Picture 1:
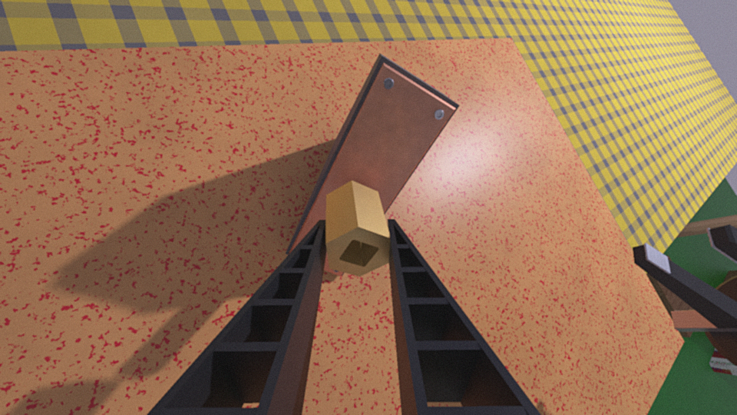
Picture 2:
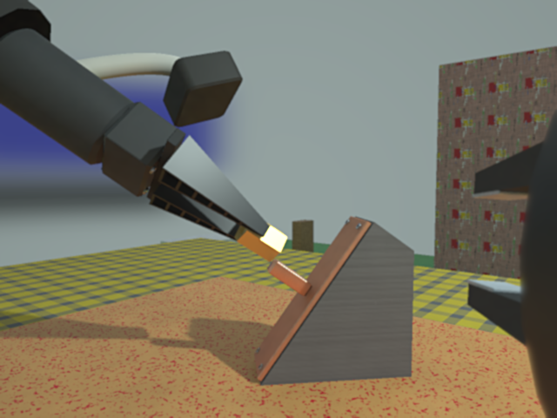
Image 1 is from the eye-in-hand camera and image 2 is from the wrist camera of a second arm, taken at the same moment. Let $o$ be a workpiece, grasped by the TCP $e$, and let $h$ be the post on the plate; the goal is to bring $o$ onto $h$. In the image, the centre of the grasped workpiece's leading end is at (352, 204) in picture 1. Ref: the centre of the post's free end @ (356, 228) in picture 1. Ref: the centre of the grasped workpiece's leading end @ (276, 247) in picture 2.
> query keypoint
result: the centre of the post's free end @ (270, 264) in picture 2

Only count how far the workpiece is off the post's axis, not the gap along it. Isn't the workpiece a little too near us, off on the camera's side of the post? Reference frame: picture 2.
No

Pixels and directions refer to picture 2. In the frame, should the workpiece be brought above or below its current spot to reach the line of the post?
Below

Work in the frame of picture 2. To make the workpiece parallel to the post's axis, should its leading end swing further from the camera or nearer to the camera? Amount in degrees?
9 degrees nearer

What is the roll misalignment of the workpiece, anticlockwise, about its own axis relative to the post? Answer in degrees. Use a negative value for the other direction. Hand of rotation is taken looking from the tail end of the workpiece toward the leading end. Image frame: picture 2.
-2

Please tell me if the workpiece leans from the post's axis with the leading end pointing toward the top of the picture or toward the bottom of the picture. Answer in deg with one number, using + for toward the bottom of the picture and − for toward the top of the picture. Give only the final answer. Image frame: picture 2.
-2
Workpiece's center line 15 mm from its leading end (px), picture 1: (355, 229)
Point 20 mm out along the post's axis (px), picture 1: (353, 260)
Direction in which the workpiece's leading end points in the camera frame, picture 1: [-0.12, -0.62, 0.78]
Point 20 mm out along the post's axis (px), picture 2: (245, 247)
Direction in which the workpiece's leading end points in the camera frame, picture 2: [0.79, 0.54, 0.29]
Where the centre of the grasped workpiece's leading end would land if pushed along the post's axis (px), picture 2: (279, 249)
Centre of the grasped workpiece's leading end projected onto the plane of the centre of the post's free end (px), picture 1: (353, 202)

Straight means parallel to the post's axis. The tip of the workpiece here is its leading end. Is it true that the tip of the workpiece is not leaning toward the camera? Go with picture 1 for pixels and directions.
No

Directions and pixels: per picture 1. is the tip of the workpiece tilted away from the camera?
no
